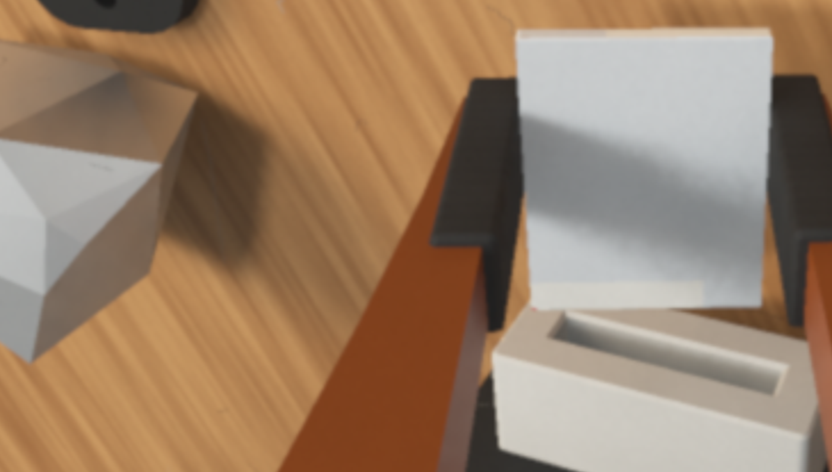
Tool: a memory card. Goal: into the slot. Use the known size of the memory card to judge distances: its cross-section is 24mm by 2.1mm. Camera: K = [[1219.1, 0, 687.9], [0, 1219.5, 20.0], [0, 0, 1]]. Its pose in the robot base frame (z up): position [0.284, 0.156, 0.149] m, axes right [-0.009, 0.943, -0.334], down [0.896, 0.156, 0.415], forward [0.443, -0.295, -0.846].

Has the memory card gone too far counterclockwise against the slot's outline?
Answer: Yes
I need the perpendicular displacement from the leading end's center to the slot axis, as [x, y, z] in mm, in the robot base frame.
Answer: [0.0, 1.0, -3.3]
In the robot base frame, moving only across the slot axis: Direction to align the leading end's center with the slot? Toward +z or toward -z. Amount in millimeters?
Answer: -z, 3.3 mm
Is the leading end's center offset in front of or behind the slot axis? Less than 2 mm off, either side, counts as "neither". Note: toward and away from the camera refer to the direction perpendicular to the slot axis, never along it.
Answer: in front
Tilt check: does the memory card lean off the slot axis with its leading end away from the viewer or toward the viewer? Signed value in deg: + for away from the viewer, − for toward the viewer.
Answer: 0
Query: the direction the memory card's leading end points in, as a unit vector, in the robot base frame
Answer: [1.00, 0.00, 0.00]
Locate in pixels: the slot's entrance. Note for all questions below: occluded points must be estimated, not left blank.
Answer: (665, 351)
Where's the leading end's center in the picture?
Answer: (646, 302)
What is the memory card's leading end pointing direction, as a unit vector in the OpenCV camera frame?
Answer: [-0.01, 0.90, 0.44]
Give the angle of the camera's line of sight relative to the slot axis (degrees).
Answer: 49°
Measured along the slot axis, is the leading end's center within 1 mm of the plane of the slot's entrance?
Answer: no
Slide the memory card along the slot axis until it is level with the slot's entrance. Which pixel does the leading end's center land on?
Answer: (647, 368)
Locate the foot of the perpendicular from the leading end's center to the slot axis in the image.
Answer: (665, 286)
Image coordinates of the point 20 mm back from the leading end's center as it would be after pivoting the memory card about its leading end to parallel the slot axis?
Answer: (645, 141)
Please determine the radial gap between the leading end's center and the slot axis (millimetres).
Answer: 3.4 mm
